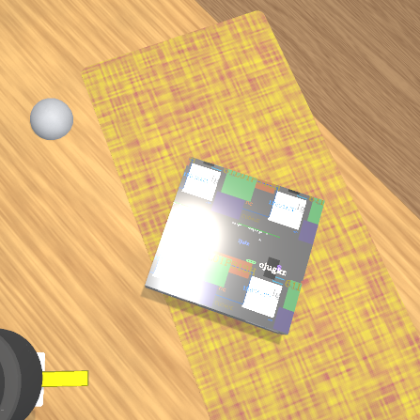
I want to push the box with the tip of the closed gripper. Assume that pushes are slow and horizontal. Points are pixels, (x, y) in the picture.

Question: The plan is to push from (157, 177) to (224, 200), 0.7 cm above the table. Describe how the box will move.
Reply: It slides, and turns clockwise by about 25° (seen from above).
